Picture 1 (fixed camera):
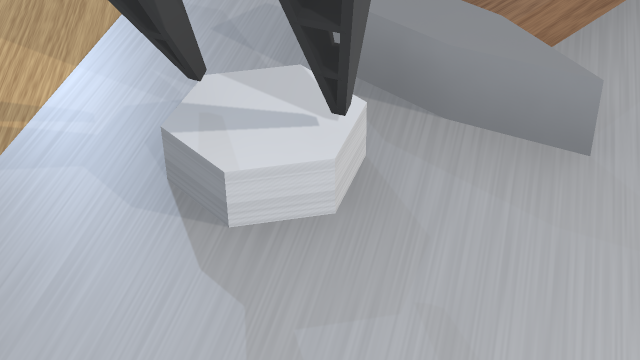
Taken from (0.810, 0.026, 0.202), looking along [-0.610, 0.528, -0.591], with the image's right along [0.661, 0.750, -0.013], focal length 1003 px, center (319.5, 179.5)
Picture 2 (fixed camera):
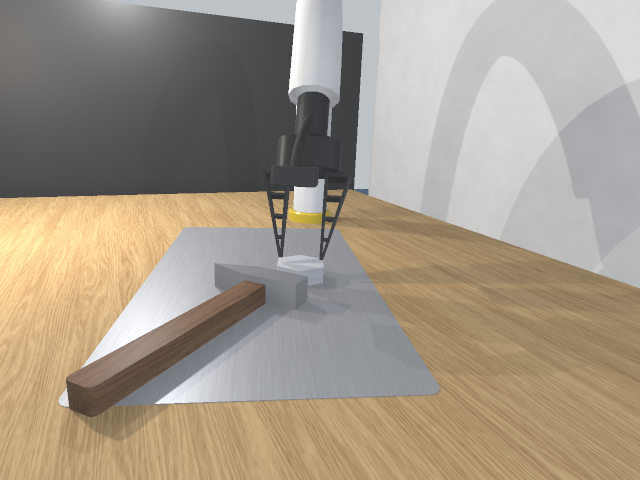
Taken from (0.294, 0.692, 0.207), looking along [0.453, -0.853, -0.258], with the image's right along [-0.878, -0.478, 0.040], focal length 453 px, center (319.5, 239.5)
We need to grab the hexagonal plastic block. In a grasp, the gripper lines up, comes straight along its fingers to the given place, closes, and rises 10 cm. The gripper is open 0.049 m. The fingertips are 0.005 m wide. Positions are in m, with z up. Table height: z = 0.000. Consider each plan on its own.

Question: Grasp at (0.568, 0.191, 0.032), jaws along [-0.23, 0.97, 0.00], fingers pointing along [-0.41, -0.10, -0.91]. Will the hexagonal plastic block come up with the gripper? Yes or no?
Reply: No

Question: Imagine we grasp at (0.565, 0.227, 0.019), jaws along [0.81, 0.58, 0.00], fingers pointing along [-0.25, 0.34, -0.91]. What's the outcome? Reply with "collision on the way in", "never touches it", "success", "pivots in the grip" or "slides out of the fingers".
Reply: slides out of the fingers
